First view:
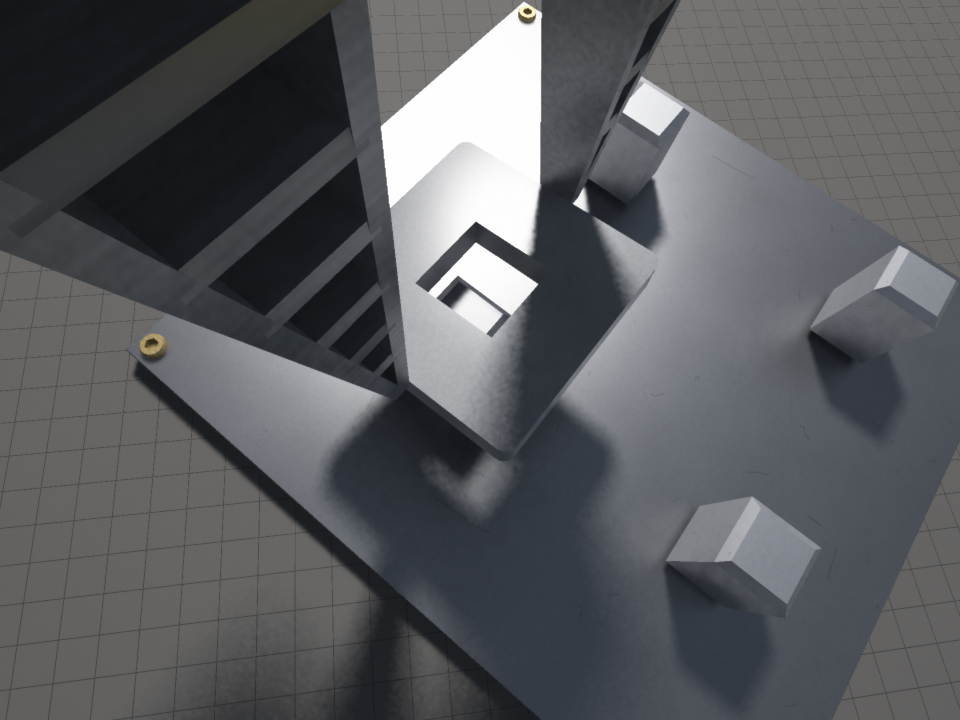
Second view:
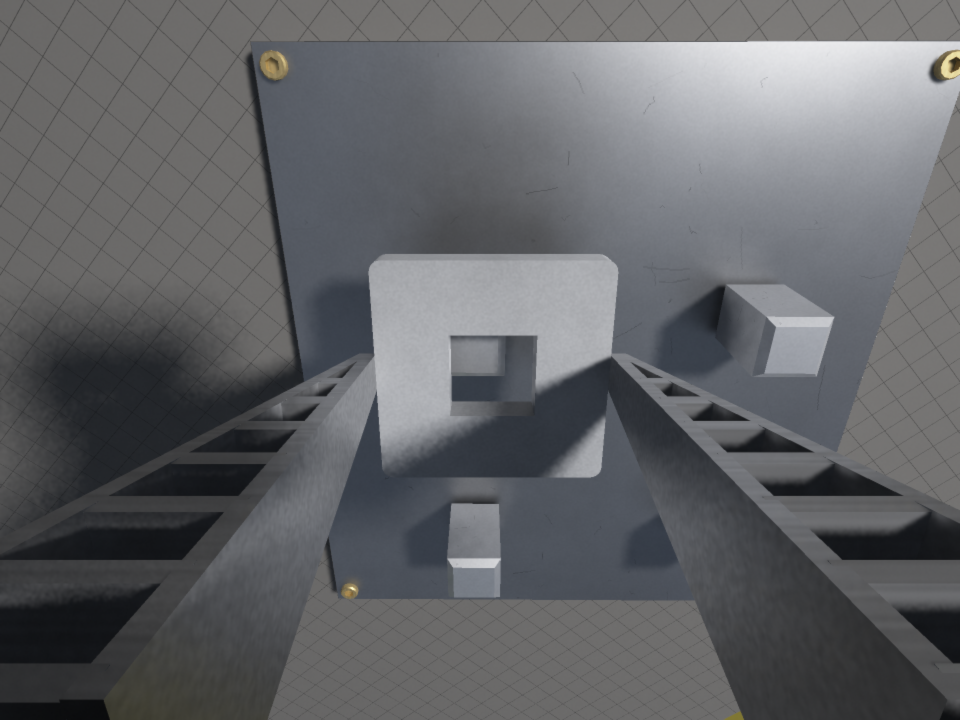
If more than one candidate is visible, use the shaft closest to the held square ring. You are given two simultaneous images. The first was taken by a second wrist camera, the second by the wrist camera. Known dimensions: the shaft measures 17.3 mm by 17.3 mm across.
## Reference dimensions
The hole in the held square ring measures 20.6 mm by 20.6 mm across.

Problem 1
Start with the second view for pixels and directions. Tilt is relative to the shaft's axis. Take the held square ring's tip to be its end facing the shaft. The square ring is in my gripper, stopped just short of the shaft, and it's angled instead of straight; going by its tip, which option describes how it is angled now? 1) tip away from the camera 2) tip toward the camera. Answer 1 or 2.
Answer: 1
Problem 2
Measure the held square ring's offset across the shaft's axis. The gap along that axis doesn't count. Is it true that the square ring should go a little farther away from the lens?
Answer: No
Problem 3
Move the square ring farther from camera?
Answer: No
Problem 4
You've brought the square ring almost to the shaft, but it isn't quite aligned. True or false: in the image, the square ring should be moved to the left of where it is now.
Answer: True
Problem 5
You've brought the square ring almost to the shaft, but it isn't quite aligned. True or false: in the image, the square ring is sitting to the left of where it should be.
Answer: False
